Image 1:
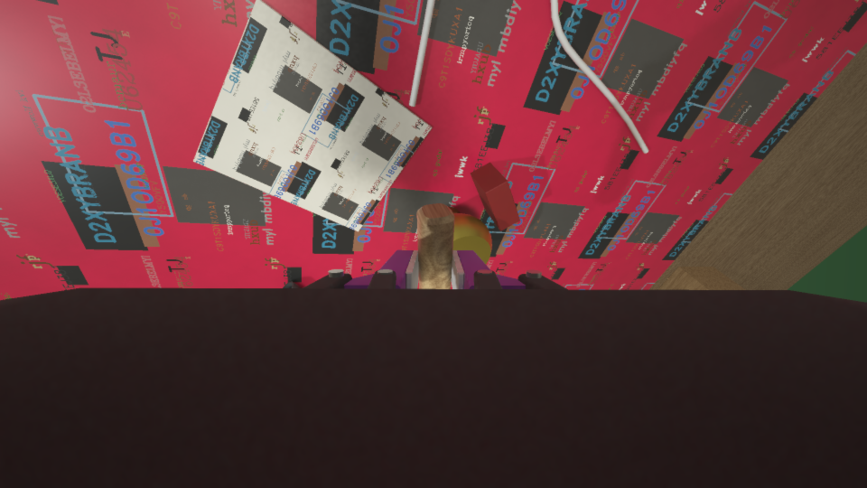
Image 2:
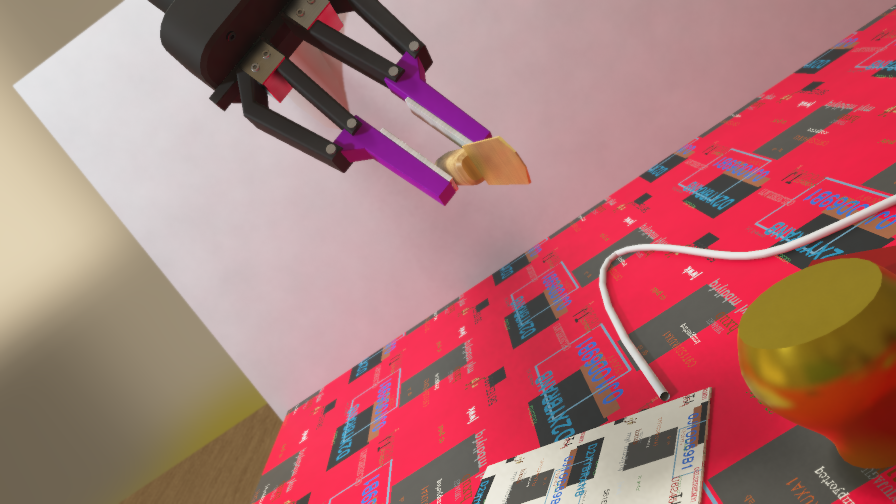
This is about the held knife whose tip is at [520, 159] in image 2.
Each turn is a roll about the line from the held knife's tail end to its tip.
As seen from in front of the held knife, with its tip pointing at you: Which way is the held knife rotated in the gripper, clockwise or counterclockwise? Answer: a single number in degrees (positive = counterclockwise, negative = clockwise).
-15
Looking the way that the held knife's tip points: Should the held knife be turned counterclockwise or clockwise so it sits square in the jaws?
Clockwise
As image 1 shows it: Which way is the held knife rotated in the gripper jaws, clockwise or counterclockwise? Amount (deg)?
Counterclockwise, 15 deg
